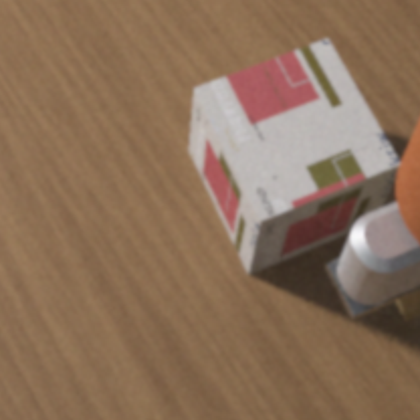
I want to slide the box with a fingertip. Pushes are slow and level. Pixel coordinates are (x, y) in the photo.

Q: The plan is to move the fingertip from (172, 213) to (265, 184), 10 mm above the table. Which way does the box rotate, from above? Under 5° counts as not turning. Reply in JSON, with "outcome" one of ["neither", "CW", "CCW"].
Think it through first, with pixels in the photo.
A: In the photo, it goes mostly right.
The center of mass is at (288, 157). Projected to the push's height, it's at (282, 177).
The push's line passes through the center of mass.
Pushing right, through the center of mass, slides it with almost no turn.
Answer: {"outcome": "neither"}
